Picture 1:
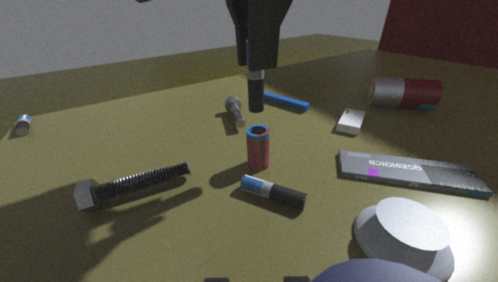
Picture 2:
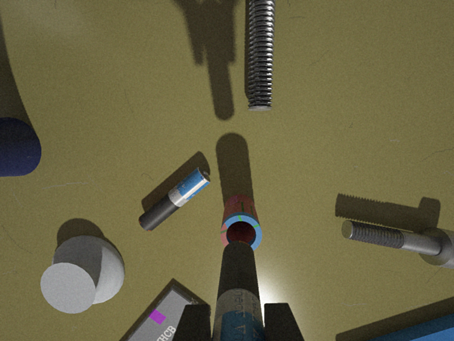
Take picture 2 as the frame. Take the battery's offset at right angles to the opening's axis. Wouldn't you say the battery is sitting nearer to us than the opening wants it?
Yes
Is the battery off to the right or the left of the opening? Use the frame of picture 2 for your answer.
It's off to the left.
